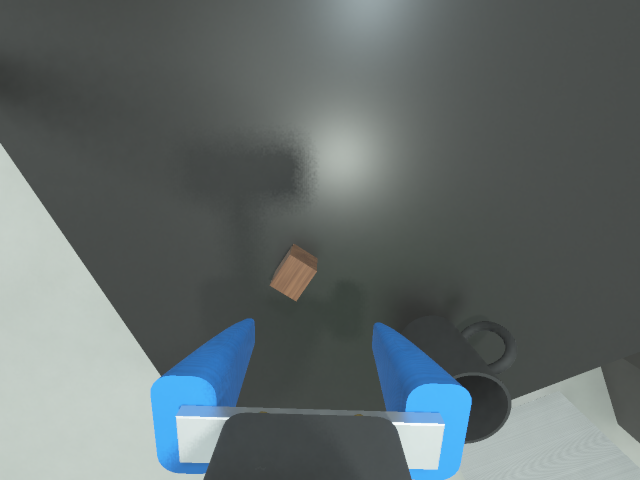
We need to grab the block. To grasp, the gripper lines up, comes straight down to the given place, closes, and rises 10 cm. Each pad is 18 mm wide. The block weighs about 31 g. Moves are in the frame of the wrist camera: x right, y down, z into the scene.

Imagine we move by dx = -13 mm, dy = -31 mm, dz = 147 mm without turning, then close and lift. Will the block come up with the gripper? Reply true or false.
true
